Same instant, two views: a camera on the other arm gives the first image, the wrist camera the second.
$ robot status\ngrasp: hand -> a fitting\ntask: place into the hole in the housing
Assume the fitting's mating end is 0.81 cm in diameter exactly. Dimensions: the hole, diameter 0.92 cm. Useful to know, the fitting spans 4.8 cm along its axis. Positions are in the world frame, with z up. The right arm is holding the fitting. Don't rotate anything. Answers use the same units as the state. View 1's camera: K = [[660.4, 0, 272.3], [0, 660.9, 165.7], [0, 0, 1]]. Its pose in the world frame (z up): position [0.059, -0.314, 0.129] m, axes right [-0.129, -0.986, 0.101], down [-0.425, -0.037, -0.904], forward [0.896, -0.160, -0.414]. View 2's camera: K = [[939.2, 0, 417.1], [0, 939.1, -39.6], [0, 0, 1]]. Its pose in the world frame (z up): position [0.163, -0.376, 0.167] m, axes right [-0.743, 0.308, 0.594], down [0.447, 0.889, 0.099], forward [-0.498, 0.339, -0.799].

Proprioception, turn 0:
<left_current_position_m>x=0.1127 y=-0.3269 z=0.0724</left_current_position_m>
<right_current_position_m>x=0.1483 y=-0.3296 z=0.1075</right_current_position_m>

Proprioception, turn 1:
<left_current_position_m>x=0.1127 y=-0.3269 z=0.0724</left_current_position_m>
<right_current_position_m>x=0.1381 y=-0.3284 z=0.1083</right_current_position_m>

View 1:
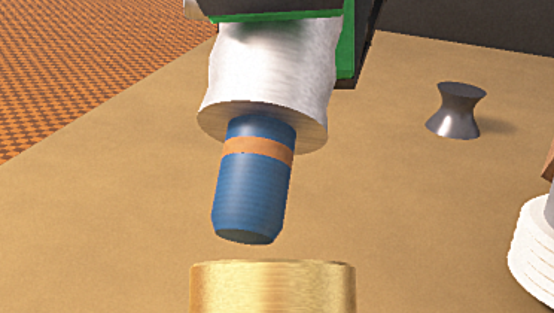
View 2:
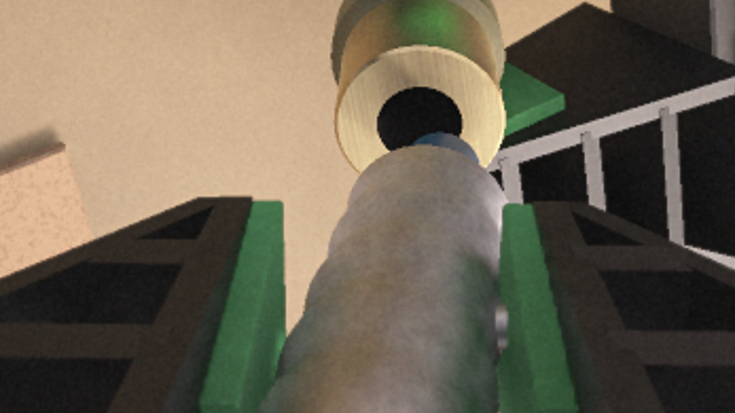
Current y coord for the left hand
-0.3269 m
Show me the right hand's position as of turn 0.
x=0.1483 y=-0.3296 z=0.1075
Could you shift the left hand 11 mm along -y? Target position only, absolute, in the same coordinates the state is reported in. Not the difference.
x=0.1127 y=-0.3379 z=0.0724
